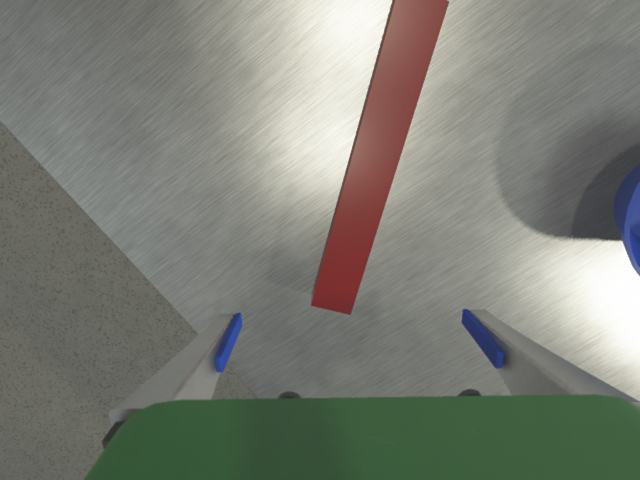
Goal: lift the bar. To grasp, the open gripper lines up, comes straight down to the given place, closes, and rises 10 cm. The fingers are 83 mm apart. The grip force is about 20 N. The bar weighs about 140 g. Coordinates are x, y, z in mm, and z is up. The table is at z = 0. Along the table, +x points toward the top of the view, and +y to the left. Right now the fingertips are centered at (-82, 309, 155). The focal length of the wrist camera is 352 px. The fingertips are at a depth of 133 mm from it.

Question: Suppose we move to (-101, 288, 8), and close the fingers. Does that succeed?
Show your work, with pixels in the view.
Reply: Open fingertips: (310, 248) and (415, 246)
Their height above the table: 8 mm
Way in: clear.
The fingers overlap it by 13 mm from their tips.
Width at the pads: 34 mm
Once gripped, the pads press on it about 10° from head-on.
Weight: about 140 g
Center of mass: (369, 170), 63 mm horizontally from the middle of where it's gripped
The pads can hold that.
Answer: Yes

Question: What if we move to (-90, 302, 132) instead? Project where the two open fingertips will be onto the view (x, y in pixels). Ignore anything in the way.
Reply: (269, 309) and (455, 306)

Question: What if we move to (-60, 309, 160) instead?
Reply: (234, 269) and (474, 265)
